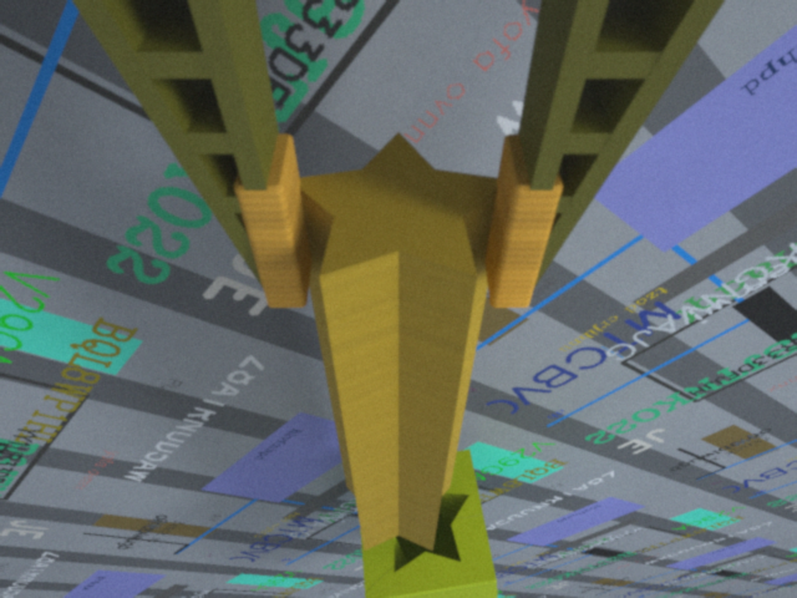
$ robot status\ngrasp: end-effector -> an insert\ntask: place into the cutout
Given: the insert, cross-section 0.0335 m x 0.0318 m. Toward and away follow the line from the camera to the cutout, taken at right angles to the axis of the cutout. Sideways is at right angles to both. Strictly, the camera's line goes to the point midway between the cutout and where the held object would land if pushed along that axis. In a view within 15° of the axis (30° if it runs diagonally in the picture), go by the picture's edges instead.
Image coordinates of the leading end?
(398, 503)
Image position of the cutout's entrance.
(421, 519)
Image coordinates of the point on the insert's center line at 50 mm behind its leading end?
(398, 433)
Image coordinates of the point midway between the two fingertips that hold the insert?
(398, 281)
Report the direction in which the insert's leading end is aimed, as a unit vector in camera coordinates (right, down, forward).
[0.00, 0.63, 0.78]
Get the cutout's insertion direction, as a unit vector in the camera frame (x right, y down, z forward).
[0.15, 0.61, 0.78]
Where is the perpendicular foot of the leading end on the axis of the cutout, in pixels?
(418, 513)
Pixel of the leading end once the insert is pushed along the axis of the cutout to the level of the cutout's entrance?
(401, 510)
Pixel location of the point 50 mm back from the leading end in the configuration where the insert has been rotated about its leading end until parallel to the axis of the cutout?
(368, 437)
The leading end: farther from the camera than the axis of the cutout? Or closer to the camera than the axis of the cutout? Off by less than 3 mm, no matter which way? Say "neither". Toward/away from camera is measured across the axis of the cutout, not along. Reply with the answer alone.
Farther
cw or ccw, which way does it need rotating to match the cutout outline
ccw
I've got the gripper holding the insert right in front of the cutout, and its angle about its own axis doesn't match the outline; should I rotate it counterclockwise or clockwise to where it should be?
Rotate it 7° counterclockwise.
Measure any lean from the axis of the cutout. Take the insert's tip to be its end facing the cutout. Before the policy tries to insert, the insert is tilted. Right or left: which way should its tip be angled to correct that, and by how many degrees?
Right, 8 degrees
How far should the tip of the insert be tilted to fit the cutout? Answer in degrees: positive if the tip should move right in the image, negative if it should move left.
+8°
